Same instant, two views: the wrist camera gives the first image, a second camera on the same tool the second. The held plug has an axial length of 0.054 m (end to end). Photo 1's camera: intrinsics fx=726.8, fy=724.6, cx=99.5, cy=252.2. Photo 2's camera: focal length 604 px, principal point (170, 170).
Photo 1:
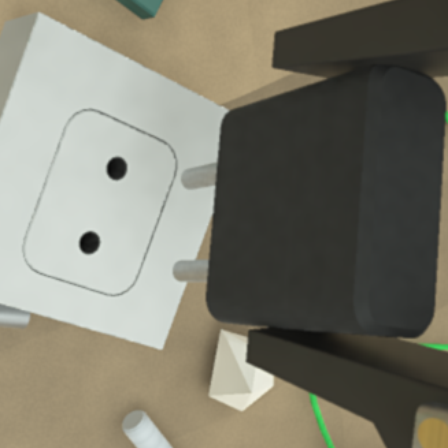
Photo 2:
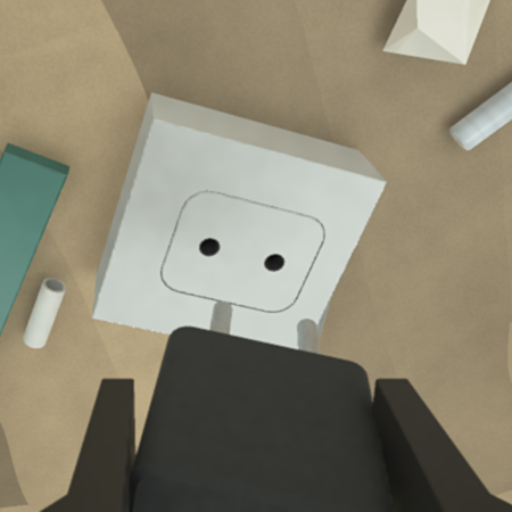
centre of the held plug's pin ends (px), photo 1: (183, 225)
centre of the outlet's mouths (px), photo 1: (103, 205)
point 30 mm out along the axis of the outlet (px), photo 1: (169, 224)
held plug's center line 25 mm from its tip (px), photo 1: (268, 215)
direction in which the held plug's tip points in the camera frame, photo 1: [-0.48, 0.04, 0.87]
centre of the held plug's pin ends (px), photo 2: (264, 316)
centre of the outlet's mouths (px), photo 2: (242, 255)
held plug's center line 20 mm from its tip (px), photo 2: (262, 376)
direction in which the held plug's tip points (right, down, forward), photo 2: [0.17, -0.37, 0.92]
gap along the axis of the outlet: 30.8 mm
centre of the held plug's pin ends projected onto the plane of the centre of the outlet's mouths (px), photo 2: (242, 245)
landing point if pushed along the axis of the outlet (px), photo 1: (114, 205)
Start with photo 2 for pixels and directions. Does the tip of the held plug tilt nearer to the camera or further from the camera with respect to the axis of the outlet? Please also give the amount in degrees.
6° further
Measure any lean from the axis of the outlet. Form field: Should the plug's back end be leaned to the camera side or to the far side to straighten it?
The back end should be leaned 6° to the far side.
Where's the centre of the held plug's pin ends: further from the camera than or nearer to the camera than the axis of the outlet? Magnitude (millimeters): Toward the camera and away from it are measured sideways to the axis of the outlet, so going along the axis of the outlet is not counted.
2.9 mm nearer
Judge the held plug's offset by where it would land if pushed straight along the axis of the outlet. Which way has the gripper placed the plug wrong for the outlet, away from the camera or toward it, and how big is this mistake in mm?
Toward the camera, 2.9 mm.
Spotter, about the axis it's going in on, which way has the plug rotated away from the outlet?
Counterclockwise
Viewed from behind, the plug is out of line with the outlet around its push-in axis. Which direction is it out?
Counterclockwise
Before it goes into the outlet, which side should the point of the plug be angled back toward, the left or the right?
It should be angled back toward the left.
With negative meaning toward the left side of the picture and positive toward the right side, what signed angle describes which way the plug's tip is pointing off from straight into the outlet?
+11°
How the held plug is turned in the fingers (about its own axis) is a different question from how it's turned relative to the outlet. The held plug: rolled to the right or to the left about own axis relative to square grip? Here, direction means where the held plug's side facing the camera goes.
right
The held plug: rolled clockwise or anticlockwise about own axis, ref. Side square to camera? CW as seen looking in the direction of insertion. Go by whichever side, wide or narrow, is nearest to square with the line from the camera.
clockwise
